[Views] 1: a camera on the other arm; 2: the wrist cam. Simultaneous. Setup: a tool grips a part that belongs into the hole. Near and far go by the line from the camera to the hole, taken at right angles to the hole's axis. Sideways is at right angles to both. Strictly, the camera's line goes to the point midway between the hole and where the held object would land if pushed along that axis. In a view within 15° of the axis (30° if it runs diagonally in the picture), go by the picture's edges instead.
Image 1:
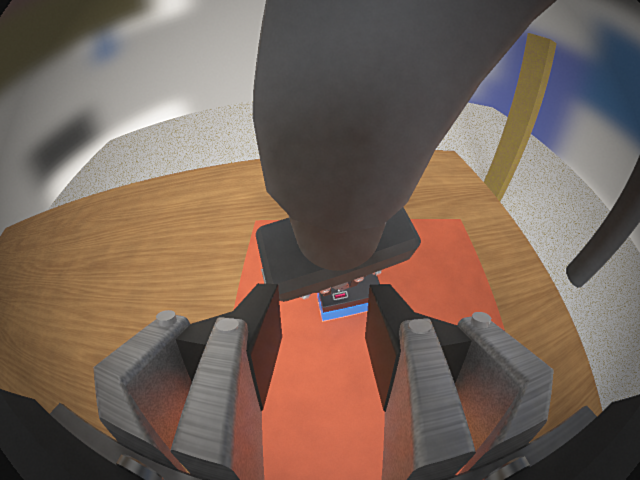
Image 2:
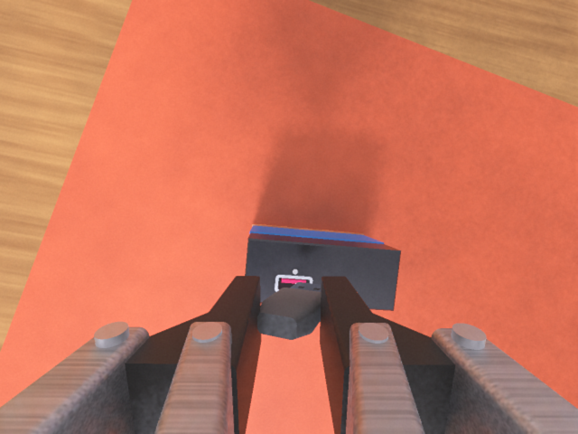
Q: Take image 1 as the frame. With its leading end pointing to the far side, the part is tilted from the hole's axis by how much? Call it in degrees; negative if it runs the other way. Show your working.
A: Leading end at (346, 286)
10 mm back along its center line: (342, 283)
If it were straight, that would be at (347, 281)
The difference has a component of 2.0 px to the near side
At about 1.02 px/mm, that's 2.0 / 1.02 = 2.0 mm
Its rear end leans asin(2.0 / 10) = 12° that way, so its leading end points to the far side
Answer: +12
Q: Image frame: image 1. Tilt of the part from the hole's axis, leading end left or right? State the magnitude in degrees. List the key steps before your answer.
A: Leading end at (346, 286)
10 mm back along its center line: (342, 283)
If it were straight, that would be at (347, 281)
The difference has a component of 4.7 px left
At about 1.13 px/mm, that's 4.7 / 1.13 = 4.2 mm
Its rear end leans asin(4.2 / 10) = 25° that way, so its leading end points right
Answer: right, 25°
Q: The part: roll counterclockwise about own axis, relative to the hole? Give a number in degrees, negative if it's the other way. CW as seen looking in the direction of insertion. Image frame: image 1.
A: +6
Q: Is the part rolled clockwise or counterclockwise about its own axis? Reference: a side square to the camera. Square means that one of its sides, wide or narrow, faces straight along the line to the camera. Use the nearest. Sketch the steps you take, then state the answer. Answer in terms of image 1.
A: Across its leading end, its midline runs from (340, 289) to (351, 283)
Square to the camera, that would run from (342, 291) to (349, 281)
So it's rolled about 31° clockwise
Answer: clockwise
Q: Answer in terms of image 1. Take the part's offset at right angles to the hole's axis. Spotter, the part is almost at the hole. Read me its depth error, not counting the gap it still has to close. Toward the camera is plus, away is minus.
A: -4.6 mm
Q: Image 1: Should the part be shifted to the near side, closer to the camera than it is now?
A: Yes
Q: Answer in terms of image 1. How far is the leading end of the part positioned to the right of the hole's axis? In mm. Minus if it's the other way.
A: +3.9
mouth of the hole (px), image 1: (340, 295)
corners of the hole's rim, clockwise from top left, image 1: (333, 294), (345, 292), (347, 296), (334, 299)
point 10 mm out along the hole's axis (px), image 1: (340, 291)
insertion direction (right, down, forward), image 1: [0.00, 0.60, 0.80]
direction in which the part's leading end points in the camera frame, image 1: [0.45, 0.44, 0.78]
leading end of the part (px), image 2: (314, 290)
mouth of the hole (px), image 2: (293, 284)
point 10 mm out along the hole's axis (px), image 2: (296, 293)
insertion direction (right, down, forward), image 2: [-0.09, -0.07, 0.99]
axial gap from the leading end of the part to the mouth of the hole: 12.9 mm
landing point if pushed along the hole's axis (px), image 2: (308, 278)
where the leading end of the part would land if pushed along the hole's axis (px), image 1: (345, 291)
